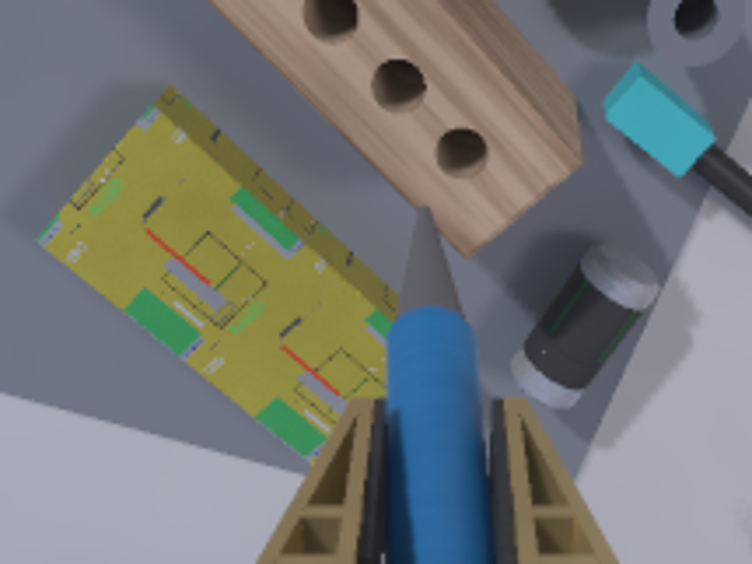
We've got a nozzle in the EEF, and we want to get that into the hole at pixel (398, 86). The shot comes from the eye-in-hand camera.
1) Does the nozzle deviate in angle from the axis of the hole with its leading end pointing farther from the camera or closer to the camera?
closer
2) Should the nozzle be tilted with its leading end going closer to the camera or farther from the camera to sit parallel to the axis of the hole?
farther
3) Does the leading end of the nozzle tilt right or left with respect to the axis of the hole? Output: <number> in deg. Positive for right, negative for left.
-7.7
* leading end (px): (424, 211)
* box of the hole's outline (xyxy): [371, 58, 425, 114]
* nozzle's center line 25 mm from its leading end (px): (428, 293)
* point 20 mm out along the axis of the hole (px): (389, 116)
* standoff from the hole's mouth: 64 mm
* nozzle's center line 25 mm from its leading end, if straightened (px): (411, 275)
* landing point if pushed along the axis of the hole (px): (447, 97)
